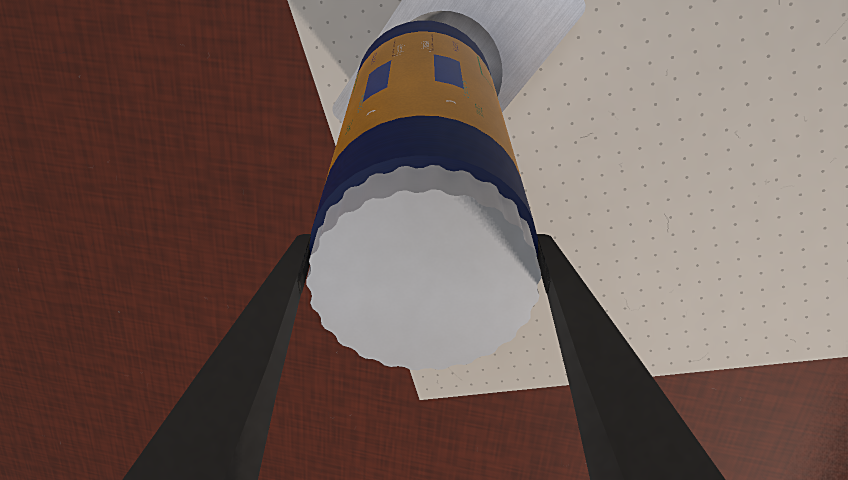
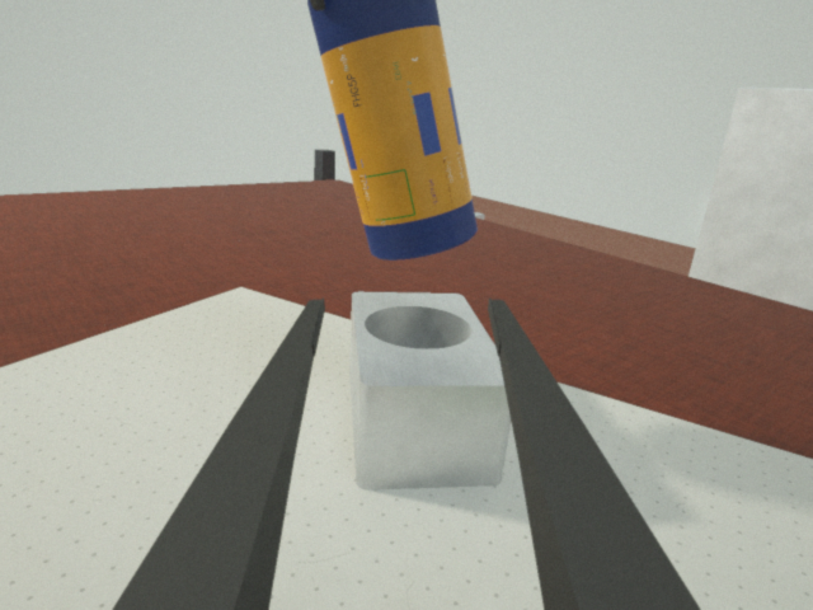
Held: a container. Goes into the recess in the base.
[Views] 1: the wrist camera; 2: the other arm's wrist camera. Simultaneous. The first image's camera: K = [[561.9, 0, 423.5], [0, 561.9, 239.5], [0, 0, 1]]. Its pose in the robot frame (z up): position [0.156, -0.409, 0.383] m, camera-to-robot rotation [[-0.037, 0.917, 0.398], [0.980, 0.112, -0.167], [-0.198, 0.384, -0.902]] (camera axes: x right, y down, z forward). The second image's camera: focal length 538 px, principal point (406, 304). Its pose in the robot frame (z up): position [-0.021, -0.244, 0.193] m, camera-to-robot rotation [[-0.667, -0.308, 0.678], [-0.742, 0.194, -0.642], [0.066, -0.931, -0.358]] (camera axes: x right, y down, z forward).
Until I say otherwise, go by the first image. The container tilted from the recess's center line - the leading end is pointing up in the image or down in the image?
Up

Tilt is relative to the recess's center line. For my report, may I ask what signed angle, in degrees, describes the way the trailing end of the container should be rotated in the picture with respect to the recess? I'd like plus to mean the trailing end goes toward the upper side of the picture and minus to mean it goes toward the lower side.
+12°

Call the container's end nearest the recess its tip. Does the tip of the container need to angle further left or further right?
Further right

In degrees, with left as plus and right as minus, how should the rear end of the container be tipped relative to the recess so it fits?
+11°

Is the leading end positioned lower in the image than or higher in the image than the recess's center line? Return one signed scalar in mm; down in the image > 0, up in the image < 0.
0.5
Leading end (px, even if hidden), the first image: (423, 89)
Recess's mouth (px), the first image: (442, 74)
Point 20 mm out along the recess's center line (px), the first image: (436, 79)
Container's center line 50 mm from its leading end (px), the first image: (423, 133)
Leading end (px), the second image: (424, 242)
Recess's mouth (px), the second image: (418, 325)
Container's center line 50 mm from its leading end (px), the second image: (405, 156)
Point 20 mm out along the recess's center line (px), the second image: (420, 295)
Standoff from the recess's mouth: 52.5 mm
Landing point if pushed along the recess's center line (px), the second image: (417, 325)
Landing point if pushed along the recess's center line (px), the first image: (442, 75)

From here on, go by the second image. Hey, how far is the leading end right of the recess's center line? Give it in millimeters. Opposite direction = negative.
-0.3
